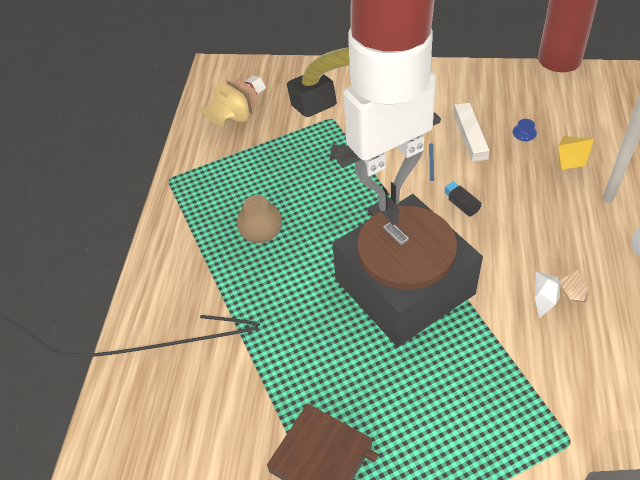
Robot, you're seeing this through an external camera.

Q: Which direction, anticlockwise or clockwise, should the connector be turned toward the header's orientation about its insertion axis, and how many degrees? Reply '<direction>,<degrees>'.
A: anticlockwise,5
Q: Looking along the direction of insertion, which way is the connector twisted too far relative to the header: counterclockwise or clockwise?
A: clockwise
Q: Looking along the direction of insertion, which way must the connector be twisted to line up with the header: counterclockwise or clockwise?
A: counterclockwise
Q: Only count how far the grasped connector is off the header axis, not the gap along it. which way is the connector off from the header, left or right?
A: left
